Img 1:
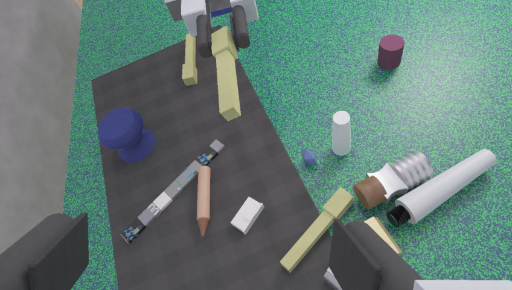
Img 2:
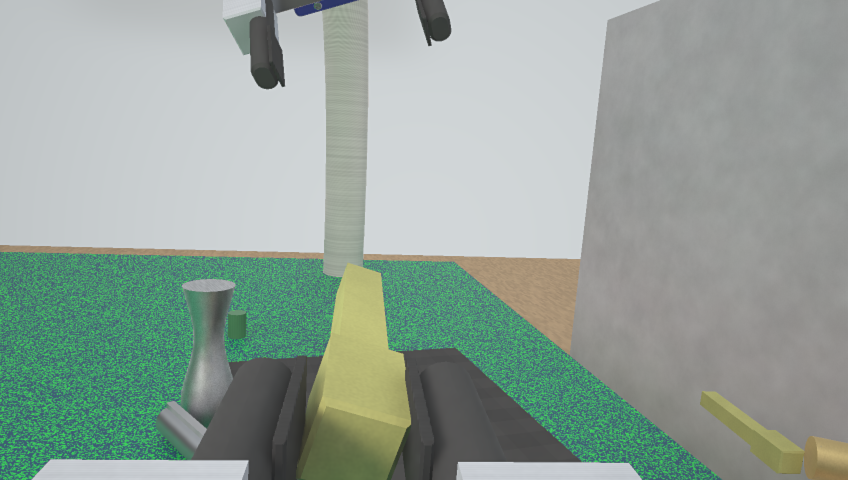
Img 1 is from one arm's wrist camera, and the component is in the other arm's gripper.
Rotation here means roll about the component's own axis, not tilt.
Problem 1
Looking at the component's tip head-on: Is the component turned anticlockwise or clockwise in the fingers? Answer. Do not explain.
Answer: Anticlockwise
